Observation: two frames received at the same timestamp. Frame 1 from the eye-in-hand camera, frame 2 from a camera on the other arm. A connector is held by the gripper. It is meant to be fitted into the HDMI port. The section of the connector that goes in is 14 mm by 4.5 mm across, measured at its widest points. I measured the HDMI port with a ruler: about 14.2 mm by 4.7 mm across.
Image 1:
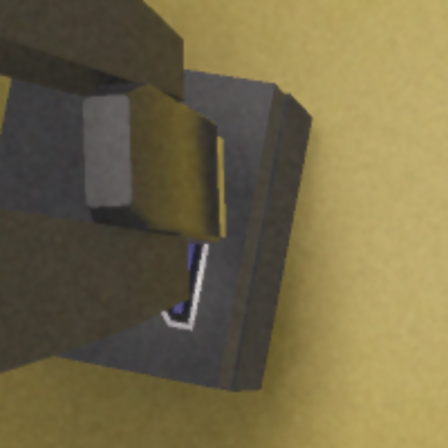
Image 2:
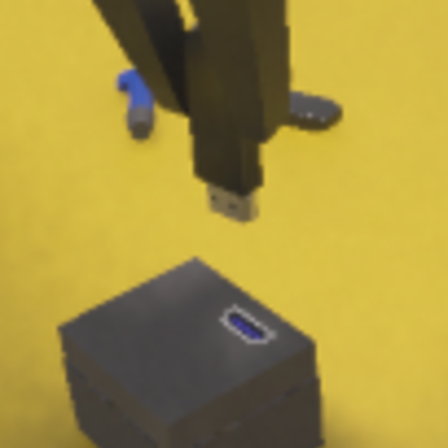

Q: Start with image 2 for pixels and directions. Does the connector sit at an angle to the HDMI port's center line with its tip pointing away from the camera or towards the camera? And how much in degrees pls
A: 1.6° away
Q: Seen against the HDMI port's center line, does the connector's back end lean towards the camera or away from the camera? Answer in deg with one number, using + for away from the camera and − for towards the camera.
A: -1.6
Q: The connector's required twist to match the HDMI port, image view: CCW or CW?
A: CW
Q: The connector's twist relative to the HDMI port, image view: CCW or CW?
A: CCW
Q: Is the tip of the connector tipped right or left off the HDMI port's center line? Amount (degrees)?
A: 1.1° left
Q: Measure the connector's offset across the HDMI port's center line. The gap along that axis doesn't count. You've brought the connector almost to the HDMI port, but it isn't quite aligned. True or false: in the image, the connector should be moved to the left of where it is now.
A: False
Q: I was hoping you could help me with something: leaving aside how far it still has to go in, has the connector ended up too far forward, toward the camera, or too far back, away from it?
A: back
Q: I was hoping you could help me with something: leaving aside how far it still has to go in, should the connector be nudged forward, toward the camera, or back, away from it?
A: forward
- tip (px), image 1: (209, 189)
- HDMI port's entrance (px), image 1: (182, 277)
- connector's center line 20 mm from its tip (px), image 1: (174, 176)
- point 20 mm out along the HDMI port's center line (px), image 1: (150, 269)
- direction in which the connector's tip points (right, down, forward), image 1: [0.20, 0.01, 0.98]
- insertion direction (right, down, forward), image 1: [0.19, 0.04, 0.98]
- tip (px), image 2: (230, 213)
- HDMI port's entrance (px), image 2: (245, 326)
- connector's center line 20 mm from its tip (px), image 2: (225, 142)
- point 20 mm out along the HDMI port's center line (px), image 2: (239, 259)
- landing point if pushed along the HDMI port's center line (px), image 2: (237, 291)
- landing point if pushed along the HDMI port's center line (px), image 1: (242, 206)
